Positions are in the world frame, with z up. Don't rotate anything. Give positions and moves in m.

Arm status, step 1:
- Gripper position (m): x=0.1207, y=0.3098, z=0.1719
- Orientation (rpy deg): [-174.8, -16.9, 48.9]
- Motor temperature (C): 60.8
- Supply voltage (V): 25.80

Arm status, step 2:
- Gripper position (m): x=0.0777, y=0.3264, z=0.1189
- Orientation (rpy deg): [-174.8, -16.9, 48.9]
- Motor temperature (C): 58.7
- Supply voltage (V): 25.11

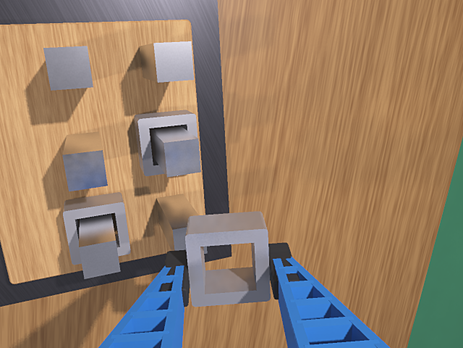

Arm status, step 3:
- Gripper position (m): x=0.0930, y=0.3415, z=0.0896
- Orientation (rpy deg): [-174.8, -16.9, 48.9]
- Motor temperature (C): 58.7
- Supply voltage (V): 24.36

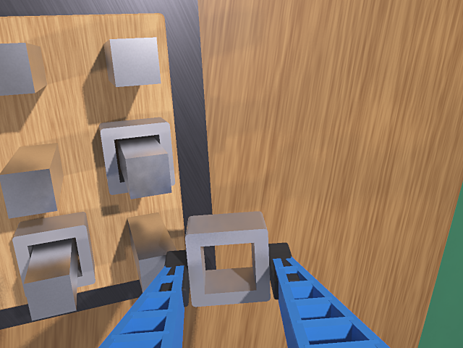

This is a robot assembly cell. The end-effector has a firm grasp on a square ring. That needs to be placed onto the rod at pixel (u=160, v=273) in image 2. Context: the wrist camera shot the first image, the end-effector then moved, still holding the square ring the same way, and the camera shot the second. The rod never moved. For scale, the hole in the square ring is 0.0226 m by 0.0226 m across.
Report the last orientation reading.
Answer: [-174.8, -16.9, 48.9]
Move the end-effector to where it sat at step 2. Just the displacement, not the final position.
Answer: x=-0.0153, y=-0.0151, z=0.0293
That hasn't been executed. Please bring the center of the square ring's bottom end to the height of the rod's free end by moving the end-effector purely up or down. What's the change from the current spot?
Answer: x=0.0000, y=0.0000, z=-0.0066
